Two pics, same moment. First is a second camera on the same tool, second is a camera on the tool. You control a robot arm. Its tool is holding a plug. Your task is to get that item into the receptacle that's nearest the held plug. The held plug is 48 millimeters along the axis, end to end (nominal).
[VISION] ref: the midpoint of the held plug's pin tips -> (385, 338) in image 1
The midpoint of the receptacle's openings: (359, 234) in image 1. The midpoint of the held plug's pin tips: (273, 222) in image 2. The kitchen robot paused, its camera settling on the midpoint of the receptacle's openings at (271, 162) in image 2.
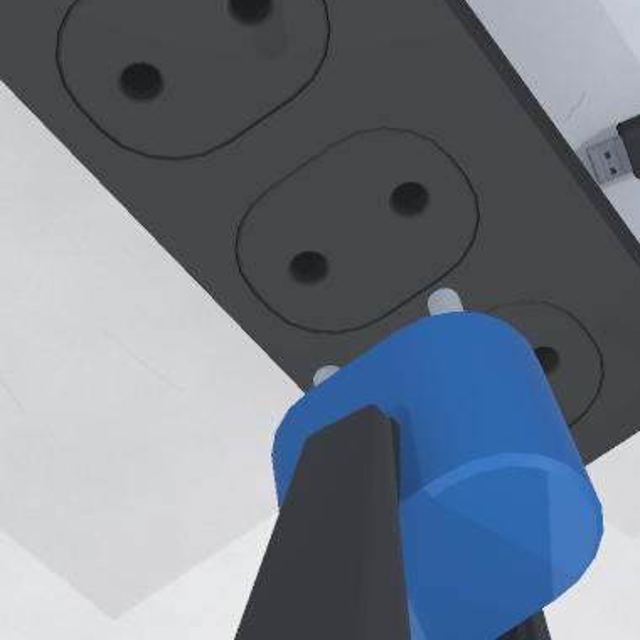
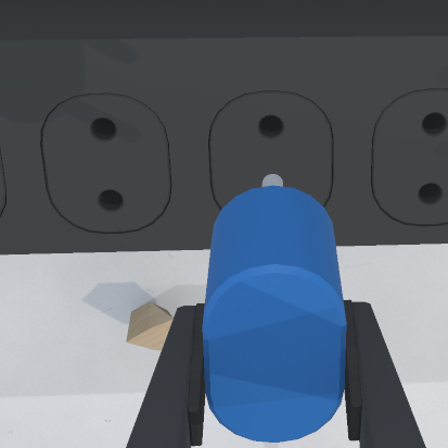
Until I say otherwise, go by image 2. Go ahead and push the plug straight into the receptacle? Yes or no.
Yes. It's lined up and straight, so push it straight in.
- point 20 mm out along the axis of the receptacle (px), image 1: (375, 303)
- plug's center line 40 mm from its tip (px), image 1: (439, 531)
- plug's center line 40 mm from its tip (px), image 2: (274, 333)
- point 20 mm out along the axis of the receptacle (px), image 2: (271, 202)
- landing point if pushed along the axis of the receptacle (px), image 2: (272, 162)
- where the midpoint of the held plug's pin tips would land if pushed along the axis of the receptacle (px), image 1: (360, 235)
